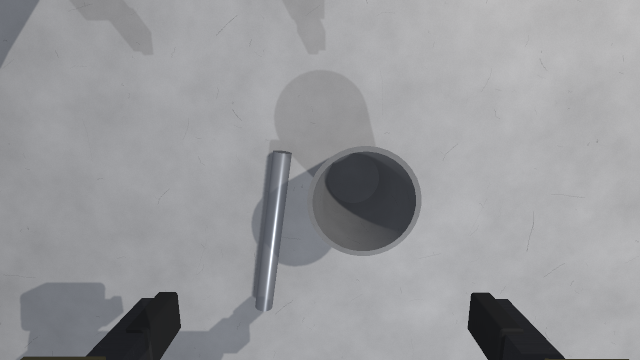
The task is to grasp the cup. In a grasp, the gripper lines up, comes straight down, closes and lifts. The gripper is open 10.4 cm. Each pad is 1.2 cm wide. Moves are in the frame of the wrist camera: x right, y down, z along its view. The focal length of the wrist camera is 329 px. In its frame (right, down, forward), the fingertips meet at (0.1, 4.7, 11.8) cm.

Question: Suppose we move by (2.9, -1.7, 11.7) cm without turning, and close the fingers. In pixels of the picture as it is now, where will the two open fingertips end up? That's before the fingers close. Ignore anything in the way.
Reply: (289, 222) and (434, 222)

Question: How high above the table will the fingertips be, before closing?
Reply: 6.1 cm

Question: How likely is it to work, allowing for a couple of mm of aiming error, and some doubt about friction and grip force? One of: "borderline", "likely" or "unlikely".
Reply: borderline
